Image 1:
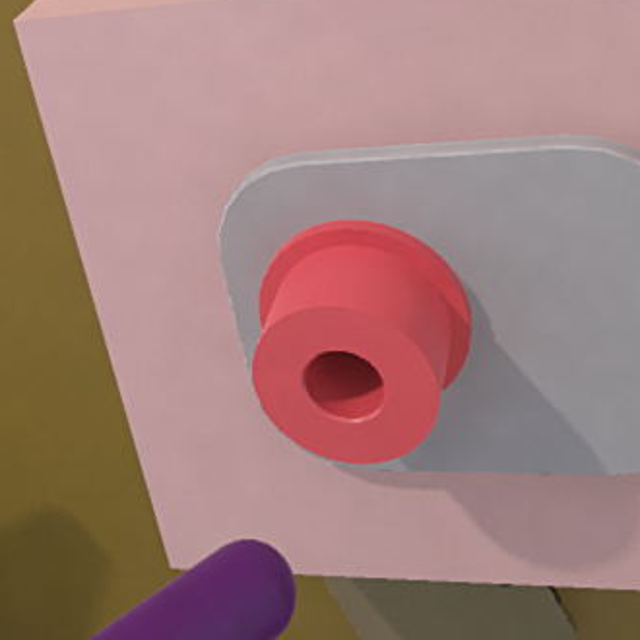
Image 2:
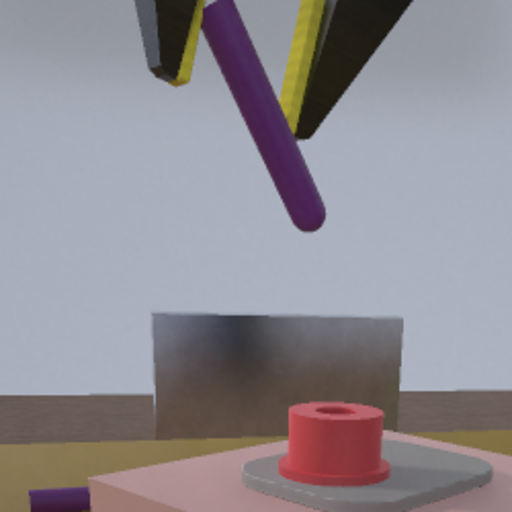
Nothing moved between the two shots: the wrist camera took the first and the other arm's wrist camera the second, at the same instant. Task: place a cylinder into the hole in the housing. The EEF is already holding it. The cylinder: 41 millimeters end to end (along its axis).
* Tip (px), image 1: [281, 567]
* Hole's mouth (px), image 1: [343, 386]
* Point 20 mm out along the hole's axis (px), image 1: [300, 536]
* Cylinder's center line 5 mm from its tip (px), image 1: [232, 604]
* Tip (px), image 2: [315, 230]
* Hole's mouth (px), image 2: [336, 410]
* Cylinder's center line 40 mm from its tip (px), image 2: [213, 6]
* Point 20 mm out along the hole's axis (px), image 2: [339, 306]
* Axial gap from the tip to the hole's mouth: 33.7 mm
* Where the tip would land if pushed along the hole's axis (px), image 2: [311, 401]
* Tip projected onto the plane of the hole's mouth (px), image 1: [360, 298]
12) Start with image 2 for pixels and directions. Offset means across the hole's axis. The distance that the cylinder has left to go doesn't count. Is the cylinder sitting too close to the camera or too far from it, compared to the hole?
Too far
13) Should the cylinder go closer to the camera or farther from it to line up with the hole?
Closer
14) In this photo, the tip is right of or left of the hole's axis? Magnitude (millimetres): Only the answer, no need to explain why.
Left, 5.1 mm
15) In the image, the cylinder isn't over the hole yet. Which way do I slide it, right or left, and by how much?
Right, 5.1 mm
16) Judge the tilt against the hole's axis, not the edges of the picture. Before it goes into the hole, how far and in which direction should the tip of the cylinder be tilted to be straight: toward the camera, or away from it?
17.4° toward the camera
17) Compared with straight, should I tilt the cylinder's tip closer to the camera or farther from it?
Closer to the camera.
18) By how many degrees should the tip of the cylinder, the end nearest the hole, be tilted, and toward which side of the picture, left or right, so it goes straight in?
26.8° to the left
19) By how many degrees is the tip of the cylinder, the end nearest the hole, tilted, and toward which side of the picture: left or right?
26.8° to the right
